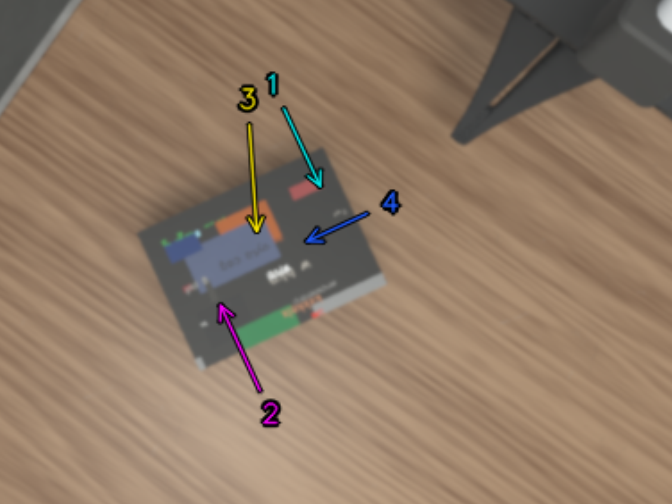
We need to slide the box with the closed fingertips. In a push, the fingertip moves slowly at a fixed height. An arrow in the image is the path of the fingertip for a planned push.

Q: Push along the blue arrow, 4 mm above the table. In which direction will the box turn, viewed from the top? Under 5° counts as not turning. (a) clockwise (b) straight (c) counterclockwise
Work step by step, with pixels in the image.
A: The push goes from (367, 213) to (307, 241).
In the image, it goes mostly left.
The center of mass is at (259, 260).
The push's line passes through the center of mass.
Pushing left, through the center of mass, slides it with almost no turn.
Answer: b
